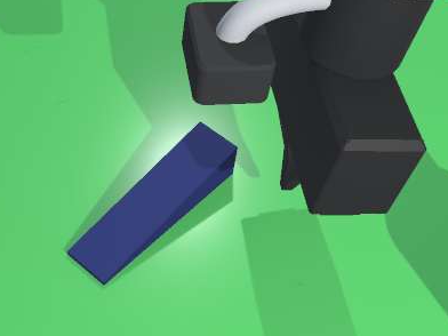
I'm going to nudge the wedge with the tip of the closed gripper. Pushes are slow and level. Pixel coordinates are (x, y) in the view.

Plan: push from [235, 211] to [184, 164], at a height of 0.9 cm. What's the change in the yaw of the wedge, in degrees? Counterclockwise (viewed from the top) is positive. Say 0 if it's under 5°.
26
